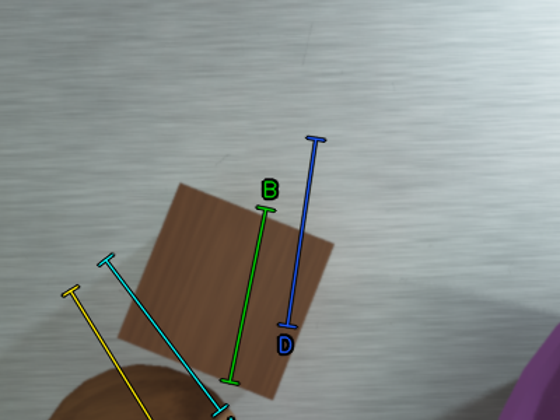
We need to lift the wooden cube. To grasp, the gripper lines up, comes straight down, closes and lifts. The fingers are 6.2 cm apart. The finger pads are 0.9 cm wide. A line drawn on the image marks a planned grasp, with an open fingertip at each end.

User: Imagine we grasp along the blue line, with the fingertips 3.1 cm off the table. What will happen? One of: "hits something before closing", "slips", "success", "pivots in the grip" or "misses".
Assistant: hits something before closing
